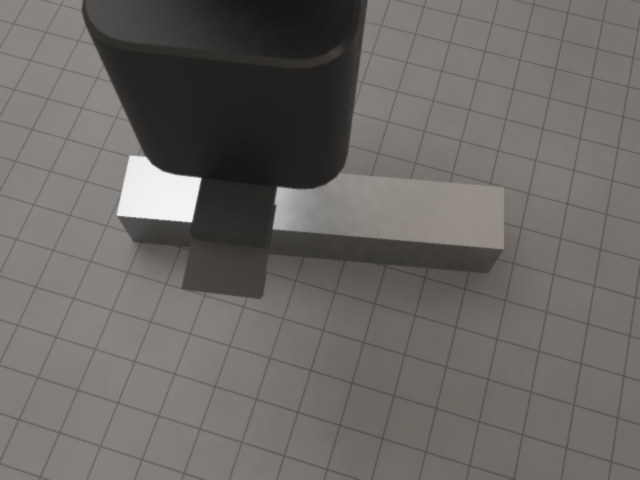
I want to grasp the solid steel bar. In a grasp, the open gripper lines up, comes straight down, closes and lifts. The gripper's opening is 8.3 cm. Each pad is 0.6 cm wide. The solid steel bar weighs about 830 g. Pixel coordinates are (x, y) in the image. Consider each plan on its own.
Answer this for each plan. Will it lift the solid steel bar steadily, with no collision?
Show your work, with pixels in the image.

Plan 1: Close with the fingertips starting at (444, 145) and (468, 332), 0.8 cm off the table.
Way in: clear.
The fingers overlap it by 2.0 cm from their tips.
Width at the pads: 2.7 cm
Once gripped, the pads press on it about 10° from head-on.
Weight: about 830 g
Center of mass: (312, 215), 5.9 cm horizontally from the middle of where it's gripped
That's more twist than the pads can resist.
Answer: No.

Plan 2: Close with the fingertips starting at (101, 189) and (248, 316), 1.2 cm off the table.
Way in: clear.
The fingers overlap it by 1.6 cm from their tips.
They meet a corner or a slope.
That's too steep for friction to hold.
Answer: No.

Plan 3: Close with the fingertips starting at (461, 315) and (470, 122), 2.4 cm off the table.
Way in: clear.
The fingers overlap it by 0.4 cm from their tips.
Width at the pads: 2.5 cm
Once gripped, the pads press on it head-on.
Weight: about 830 g
Center of mass: (312, 215), 6.0 cm horizontally from the middle of where it's gripped
That's more twist than the pads can resist.
Answer: No.

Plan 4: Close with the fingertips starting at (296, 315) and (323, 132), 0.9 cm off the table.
Way in: clear.
The fingers overlap it by 1.8 cm from their tips.
Width at the pads: 2.6 cm
Once gripped, the pads press on it head-on.
Weight: about 830 g
Center of mass: (312, 215), 0.1 cm horizontally from the middle of where it's gripped
The pads can hold that.
Answer: Yes.

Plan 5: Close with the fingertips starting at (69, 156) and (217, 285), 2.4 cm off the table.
Way in: clear.
The fingers overlap it by 0.3 cm from their tips.
They meet a corner or a slope.
That's too steep for friction to hold.
Answer: No.
